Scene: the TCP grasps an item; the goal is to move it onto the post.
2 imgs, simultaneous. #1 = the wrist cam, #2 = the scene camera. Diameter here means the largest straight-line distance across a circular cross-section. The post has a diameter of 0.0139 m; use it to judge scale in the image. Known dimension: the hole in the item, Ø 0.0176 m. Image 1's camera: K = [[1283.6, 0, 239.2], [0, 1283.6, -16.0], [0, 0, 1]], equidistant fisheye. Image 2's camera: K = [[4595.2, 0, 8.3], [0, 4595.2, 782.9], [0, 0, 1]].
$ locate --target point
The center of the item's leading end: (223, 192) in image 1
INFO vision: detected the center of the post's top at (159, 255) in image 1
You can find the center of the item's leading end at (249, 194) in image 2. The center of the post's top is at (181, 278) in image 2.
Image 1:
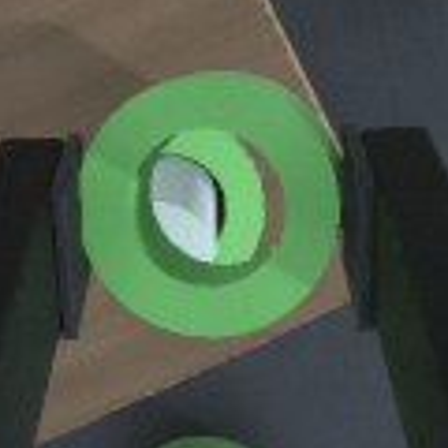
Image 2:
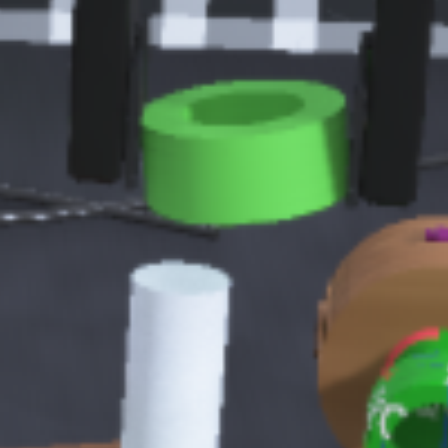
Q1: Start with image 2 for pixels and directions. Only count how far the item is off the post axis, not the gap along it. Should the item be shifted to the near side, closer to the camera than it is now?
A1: Yes
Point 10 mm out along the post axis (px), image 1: (155, 271)
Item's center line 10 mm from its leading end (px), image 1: (210, 204)
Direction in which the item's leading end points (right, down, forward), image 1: [0.13, 0.02, 0.99]
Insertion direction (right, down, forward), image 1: [-0.01, 0.01, 1.00]
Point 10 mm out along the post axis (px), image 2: (185, 211)
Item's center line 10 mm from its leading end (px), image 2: (243, 126)
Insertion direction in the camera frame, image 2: [-0.05, 0.90, 0.42]
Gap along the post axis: 10.1 mm
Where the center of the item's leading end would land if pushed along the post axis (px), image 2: (243, 262)
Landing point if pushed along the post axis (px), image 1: (222, 180)
